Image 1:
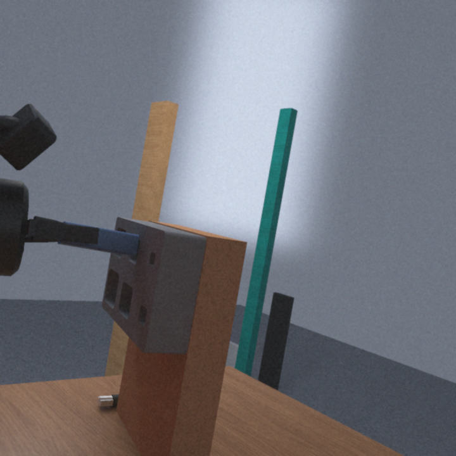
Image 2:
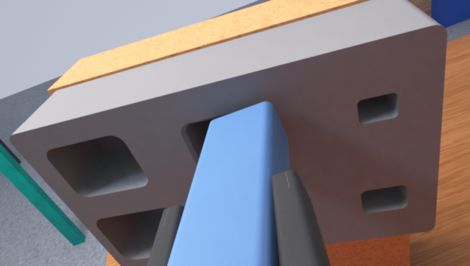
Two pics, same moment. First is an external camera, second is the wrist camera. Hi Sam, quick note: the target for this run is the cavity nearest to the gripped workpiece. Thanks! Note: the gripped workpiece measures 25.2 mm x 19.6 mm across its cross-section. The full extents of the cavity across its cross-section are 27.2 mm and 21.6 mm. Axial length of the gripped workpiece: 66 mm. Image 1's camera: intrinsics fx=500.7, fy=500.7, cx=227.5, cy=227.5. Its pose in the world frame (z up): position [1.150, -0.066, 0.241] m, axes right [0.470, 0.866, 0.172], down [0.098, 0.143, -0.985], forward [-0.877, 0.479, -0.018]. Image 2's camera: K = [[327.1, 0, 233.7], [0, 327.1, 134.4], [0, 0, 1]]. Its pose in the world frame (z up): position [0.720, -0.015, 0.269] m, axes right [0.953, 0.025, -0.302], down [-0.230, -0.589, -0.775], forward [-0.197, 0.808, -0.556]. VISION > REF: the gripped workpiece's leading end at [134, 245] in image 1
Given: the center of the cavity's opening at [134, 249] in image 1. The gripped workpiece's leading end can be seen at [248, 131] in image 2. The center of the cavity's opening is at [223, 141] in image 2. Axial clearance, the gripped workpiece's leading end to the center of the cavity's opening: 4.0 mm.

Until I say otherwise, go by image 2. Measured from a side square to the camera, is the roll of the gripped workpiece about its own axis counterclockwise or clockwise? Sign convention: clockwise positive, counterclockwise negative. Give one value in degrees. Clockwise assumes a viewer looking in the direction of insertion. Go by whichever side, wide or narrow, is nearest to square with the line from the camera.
-30
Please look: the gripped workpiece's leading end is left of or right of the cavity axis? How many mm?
Right, 9 mm
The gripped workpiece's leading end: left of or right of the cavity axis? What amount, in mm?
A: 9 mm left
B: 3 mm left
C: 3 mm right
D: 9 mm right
D
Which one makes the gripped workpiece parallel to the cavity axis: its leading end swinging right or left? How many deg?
Left, 2°
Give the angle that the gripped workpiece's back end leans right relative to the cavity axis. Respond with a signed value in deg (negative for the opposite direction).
-2
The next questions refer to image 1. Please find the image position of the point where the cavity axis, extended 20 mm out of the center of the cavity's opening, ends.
[113, 247]
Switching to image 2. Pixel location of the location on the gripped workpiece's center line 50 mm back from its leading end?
[235, 246]
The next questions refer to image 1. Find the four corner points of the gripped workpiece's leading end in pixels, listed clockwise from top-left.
[132, 235], [139, 234], [136, 256], [128, 256]
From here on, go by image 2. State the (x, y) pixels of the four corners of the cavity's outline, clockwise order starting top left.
[181, 127], [248, 112], [263, 155], [201, 167]
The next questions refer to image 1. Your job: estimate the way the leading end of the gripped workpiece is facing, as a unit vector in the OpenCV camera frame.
[0.89, 0.19, 0.42]
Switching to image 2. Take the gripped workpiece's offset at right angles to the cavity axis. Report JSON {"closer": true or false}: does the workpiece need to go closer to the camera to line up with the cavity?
{"closer": false}
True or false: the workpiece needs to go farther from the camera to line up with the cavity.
True
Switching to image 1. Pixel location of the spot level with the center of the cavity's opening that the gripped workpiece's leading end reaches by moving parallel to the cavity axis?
[138, 246]
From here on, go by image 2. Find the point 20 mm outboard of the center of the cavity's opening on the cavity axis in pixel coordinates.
[218, 177]
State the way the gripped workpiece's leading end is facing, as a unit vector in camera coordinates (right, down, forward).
[0.10, -0.57, 0.81]
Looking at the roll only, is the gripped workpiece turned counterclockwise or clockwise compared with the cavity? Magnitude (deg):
Counterclockwise, 8°
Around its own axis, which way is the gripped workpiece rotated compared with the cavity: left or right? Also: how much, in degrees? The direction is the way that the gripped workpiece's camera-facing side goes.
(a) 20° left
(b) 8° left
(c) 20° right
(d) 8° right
b
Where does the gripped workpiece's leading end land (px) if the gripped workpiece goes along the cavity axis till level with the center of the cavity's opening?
[249, 125]
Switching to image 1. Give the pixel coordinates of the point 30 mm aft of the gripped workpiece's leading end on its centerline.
[102, 240]
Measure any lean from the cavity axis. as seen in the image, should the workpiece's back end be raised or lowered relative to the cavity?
it should be lowered.
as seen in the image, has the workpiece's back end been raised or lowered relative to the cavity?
it's been raised.
